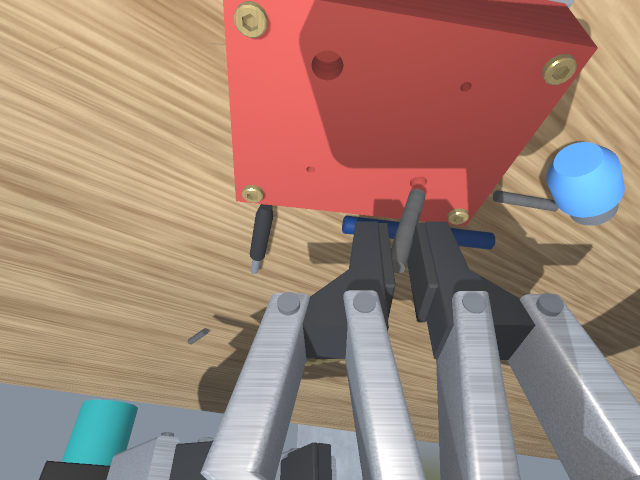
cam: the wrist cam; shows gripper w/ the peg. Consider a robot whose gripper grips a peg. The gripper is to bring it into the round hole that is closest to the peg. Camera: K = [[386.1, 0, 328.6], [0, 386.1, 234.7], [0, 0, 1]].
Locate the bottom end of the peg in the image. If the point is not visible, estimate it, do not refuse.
(417, 195)
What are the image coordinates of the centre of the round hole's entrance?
(418, 182)
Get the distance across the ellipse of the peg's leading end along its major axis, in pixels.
17
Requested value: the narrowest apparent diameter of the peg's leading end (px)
13
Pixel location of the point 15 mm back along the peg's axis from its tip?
(406, 230)
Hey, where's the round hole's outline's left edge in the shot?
(409, 184)
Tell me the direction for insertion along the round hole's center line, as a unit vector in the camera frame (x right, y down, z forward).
[0.01, -0.81, 0.58]
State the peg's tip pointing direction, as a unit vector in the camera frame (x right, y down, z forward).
[0.34, -0.69, 0.64]
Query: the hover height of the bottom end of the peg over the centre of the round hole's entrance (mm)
5.6
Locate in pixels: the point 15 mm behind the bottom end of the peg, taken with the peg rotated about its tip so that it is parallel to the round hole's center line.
(424, 237)
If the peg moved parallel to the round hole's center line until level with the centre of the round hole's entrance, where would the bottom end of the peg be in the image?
(415, 181)
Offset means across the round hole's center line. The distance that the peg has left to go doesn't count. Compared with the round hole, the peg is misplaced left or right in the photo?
Left
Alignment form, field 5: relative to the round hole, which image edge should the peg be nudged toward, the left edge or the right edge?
Right edge
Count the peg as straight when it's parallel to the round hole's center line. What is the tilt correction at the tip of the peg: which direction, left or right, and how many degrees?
Left, 16°
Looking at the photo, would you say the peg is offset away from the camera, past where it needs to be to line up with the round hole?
No
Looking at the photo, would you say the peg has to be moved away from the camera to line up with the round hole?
Yes
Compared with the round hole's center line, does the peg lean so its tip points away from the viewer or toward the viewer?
Away
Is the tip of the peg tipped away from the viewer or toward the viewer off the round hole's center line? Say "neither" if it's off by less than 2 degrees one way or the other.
Away
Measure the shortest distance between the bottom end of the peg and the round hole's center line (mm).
1.2
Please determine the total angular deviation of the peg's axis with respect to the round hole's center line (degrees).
20
